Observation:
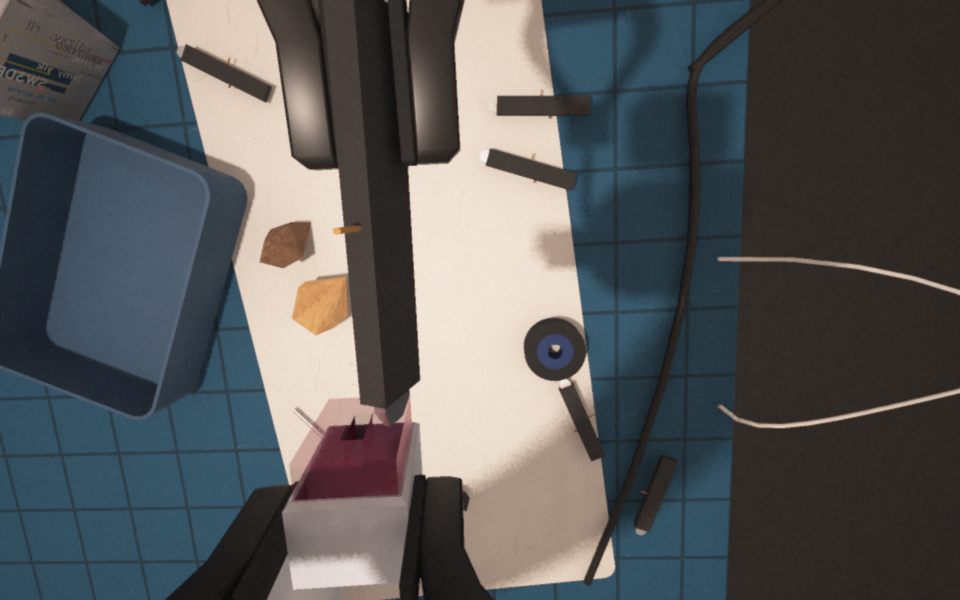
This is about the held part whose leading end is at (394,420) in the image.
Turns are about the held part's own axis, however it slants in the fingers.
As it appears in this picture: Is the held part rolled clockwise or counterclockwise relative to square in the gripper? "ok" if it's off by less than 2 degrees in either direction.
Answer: clockwise
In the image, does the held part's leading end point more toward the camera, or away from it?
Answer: away
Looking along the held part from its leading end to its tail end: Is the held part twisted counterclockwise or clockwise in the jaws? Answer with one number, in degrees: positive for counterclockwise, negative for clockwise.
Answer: 23
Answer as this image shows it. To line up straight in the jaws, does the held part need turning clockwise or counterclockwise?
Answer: counterclockwise
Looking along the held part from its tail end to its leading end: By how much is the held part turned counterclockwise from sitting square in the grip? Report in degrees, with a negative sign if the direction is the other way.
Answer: -23
